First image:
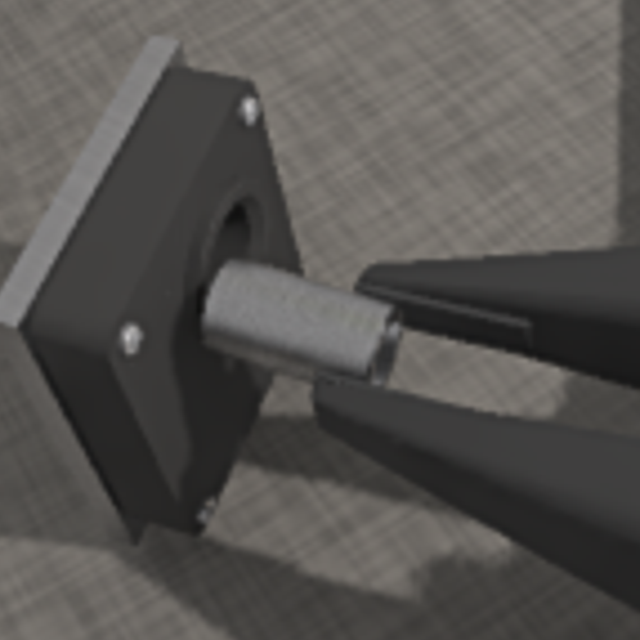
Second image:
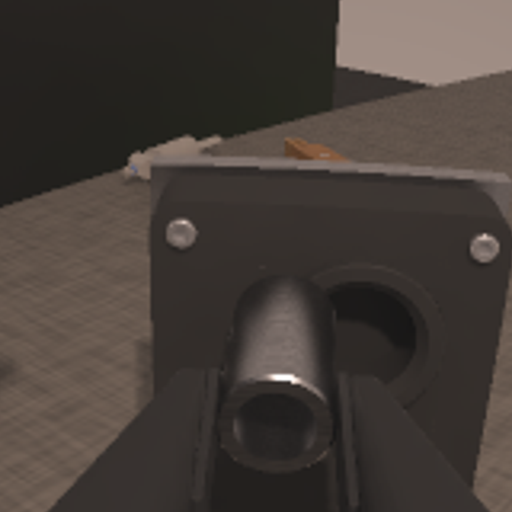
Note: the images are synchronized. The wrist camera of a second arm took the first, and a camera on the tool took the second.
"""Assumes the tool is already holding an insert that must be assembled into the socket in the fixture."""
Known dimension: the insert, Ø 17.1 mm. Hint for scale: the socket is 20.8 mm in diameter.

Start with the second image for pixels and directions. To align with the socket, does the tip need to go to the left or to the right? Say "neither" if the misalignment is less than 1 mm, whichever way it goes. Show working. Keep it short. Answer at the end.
Tip at (285, 320), socket at (358, 346)
Gap along the axis ≈ 4.7 mm
Pushed straight in, it lands at (285, 308)
Its miss has a component of 71.0 px to the left
Scale that way ≈ 5.82 px/mm
Offset = 71.0 / 5.82 = 12.2 mm
So: right
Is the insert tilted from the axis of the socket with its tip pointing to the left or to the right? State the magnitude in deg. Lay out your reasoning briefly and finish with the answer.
Tip at (285, 320)
30 mm back along its center line: (275, 426)
If it were straight, that would be at (283, 417)
The difference has a component of 8.9 px to the left
At about 7.22 px/mm, that's 8.9 / 7.22 = 1.2 mm
Its back end leans asin(1.2 / 30) = 2° that way, so its tip points to the right
So: right, 2 degrees
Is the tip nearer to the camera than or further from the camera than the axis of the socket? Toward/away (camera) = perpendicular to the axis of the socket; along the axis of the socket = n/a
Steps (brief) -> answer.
The second image: tip at (285, 320), socket at (358, 346)
The first image: tip at (224, 303), socket at (236, 261)
Let g be the gap along the axis, d the offset away from the second image's camera, and s the offset to the right in the second image
s ≈ -12.2 mm
In the second image it looks -5.9 mm out along the axis: 0.47 g + 0.88 d + 0.07 s = -5.9
In the first image it looks -0.3 mm out along the axis: 0.93 g + 0.33 d + 0.15 s = -0.3
Solving: g = 4.5 mm, d = -8.2 mm
So: nearer
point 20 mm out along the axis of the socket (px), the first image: (338, 286)
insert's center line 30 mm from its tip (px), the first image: (385, 354)
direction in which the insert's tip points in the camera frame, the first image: [-0.93, -0.23, 0.28]
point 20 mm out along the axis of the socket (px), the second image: (366, 406)
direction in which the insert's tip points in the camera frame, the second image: [0.01, -0.58, 0.82]
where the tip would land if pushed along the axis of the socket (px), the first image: (200, 297)
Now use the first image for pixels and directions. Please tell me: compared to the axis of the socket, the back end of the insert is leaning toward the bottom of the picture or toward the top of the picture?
down
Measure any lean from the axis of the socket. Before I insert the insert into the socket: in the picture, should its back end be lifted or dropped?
Lifted
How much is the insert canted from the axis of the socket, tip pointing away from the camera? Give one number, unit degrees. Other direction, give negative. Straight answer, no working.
-2
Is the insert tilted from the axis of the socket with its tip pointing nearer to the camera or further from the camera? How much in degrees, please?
nearer, 2 degrees
